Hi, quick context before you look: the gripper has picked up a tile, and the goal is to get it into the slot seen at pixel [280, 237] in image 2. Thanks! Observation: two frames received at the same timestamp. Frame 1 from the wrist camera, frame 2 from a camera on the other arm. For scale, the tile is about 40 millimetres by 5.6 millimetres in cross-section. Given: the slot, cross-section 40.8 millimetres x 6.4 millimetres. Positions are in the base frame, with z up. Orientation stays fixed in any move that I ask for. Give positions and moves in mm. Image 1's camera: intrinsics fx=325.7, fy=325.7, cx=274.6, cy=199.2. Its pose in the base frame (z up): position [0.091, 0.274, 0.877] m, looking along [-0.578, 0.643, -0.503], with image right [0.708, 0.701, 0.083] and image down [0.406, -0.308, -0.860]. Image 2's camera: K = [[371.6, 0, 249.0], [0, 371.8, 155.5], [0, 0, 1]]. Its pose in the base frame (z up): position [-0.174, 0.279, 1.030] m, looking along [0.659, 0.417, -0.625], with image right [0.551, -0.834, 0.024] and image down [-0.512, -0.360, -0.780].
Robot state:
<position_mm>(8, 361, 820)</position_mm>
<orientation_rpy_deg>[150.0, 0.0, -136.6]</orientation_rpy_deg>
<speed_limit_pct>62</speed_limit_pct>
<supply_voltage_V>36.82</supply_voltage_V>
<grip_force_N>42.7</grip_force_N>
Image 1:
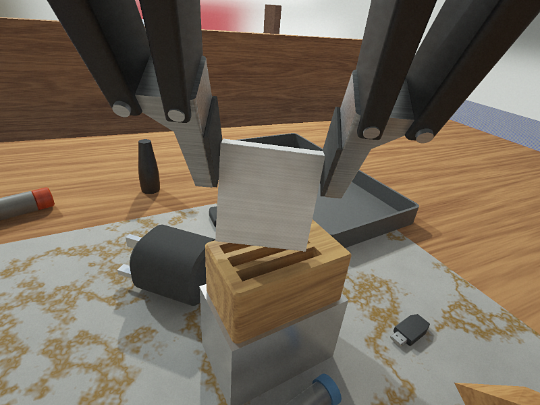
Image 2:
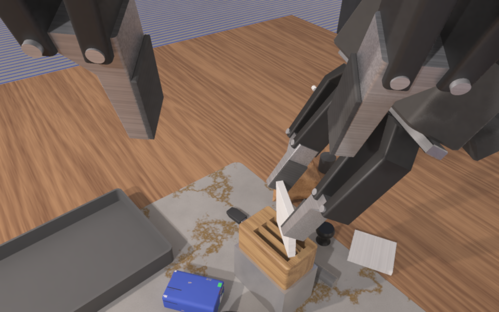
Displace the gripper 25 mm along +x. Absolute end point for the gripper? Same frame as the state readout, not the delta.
(33, 361, 820)
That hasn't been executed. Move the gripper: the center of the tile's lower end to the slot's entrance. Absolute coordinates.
(10, 366, 814)
